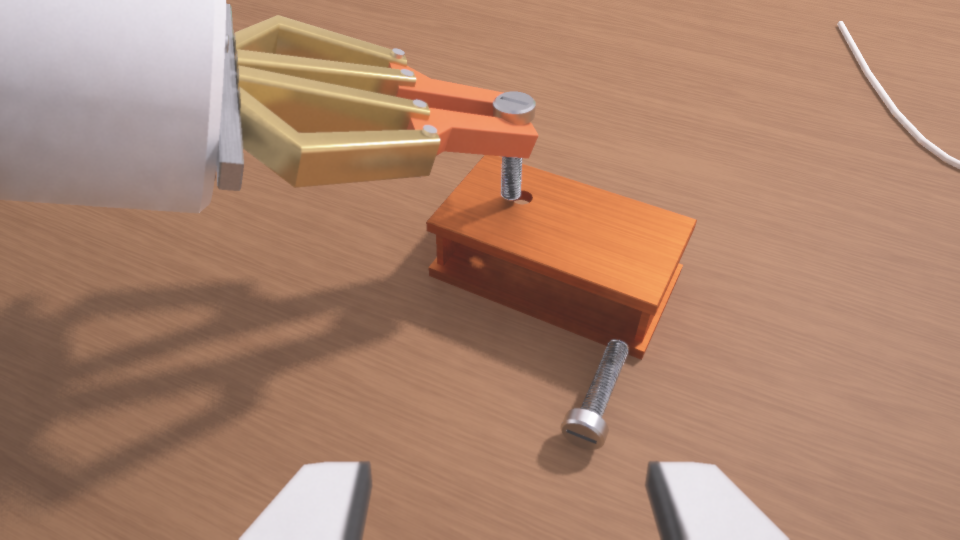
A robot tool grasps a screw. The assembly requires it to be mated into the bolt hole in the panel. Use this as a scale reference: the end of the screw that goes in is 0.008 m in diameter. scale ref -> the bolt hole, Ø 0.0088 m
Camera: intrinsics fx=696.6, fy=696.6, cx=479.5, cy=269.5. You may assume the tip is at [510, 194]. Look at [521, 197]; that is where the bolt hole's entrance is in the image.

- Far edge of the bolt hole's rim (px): [522, 190]
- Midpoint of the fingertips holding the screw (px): [521, 125]
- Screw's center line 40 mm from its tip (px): [514, 104]
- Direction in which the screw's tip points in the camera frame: [0.00, 0.73, 0.68]
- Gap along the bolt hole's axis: 3 mm
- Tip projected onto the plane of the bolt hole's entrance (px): [510, 199]
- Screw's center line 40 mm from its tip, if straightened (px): [515, 107]
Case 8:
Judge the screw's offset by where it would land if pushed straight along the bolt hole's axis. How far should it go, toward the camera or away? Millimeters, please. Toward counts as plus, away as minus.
-2 mm
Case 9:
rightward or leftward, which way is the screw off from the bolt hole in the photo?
leftward
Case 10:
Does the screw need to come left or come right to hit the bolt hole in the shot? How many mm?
Right, 4 mm
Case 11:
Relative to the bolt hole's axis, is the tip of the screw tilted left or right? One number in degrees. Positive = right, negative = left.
0.9
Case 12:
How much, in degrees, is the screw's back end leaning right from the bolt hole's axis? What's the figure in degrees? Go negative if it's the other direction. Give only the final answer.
-0.9
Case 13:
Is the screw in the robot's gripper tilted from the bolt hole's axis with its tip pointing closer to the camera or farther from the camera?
Closer
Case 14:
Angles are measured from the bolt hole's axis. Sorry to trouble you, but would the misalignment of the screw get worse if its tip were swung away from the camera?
No
